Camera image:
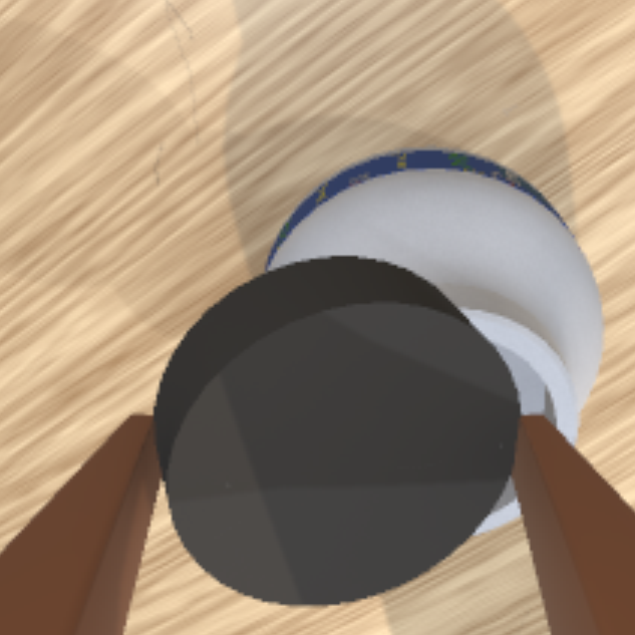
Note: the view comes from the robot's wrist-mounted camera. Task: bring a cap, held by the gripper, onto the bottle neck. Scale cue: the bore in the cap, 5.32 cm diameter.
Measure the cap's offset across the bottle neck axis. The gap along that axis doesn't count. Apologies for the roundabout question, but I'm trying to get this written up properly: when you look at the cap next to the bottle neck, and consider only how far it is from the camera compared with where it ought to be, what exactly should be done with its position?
Move it farther from the camera
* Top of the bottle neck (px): (443, 436)
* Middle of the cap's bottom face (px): (322, 412)
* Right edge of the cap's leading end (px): (476, 376)
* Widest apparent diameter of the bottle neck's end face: 266 px
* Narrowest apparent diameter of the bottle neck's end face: 221 px
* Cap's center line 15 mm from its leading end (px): (349, 463)
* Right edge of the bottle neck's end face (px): (574, 427)
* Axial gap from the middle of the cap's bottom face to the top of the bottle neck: 13.6 mm
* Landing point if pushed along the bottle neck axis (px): (325, 372)
